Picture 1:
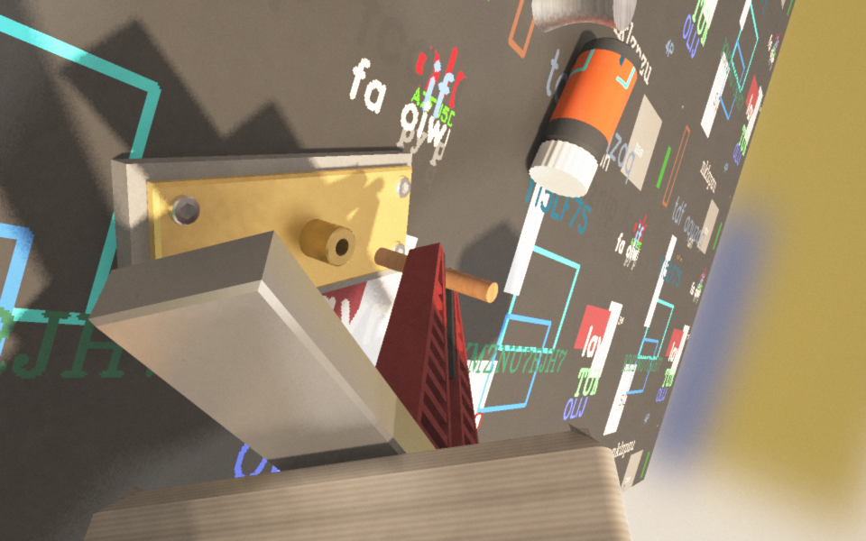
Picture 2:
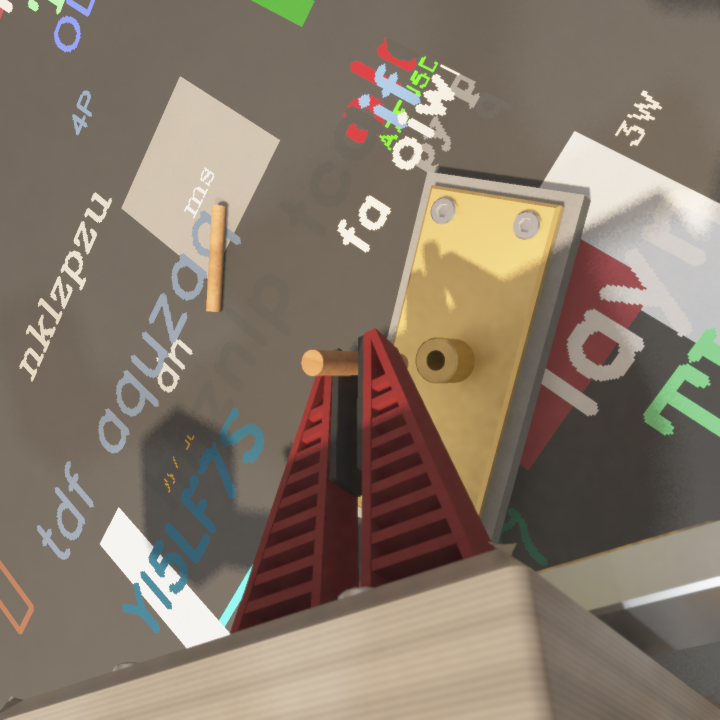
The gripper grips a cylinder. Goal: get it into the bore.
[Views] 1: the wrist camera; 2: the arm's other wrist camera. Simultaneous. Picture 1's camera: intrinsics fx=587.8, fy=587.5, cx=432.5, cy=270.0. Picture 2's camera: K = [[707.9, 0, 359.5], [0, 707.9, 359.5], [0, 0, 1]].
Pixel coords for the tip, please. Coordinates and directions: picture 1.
[380, 256]

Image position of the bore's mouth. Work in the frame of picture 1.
[342, 247]

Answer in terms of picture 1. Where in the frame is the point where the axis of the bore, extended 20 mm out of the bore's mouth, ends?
[405, 268]

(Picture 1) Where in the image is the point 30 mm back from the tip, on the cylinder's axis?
[492, 292]

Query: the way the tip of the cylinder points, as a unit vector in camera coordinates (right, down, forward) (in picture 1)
[-0.79, -0.25, 0.56]

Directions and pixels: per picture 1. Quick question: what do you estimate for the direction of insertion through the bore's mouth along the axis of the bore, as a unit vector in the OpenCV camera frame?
[-0.79, -0.25, 0.56]

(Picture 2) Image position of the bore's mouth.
[435, 360]

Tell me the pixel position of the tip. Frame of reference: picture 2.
[399, 363]

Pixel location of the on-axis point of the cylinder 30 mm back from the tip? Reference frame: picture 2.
[312, 362]

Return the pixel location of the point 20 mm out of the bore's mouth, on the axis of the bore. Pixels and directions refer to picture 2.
[391, 359]

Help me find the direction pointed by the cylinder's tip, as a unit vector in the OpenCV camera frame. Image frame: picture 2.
[0.50, 0.01, 0.86]

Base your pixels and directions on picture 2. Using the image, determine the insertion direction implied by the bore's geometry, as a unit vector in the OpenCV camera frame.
[0.50, 0.01, 0.86]

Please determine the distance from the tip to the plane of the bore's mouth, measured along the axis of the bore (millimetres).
14 mm

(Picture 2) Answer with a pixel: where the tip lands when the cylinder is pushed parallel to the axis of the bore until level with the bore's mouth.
[428, 364]

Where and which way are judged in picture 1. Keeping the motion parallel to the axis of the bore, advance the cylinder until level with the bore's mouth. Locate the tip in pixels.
[338, 242]

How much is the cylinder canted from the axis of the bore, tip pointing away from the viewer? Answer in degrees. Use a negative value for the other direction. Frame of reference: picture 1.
0

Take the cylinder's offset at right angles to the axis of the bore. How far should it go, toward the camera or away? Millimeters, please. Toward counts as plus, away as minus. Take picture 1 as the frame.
-2 mm

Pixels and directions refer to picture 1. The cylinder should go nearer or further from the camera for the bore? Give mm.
Further, 2 mm.

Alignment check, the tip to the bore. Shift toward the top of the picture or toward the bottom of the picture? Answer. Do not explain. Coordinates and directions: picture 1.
down
